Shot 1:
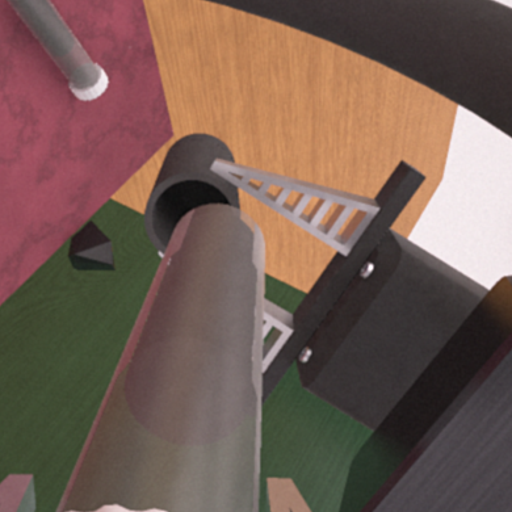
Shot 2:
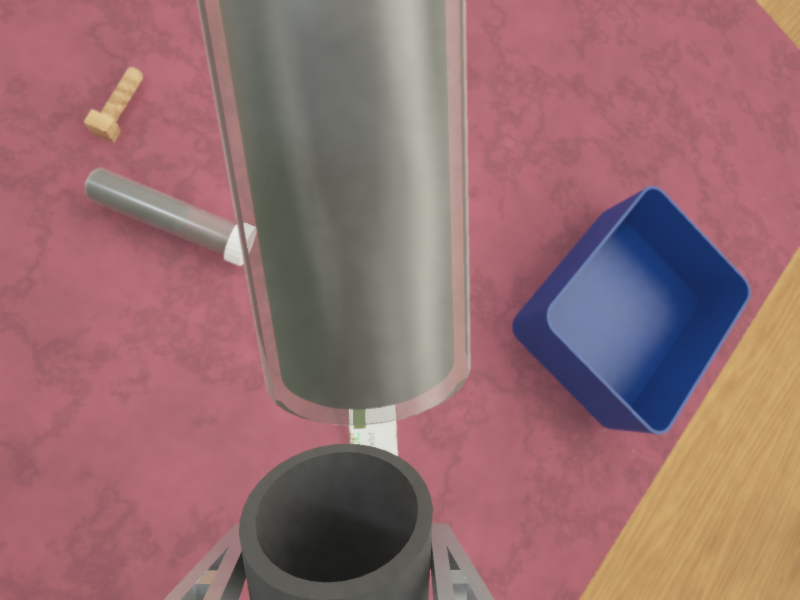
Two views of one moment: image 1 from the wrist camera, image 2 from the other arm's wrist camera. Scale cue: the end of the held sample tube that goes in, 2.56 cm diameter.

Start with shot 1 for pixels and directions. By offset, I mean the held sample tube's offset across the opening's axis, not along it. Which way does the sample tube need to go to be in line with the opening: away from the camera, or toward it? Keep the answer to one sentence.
It needs to go away from the camera.
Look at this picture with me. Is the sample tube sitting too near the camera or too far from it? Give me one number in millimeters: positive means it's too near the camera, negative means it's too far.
+3 mm
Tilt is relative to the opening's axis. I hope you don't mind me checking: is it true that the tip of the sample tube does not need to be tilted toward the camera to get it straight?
Yes
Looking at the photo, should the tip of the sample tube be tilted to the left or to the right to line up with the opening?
To the left.
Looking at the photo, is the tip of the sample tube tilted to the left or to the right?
To the right.
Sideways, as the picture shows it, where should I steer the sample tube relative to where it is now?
Further left
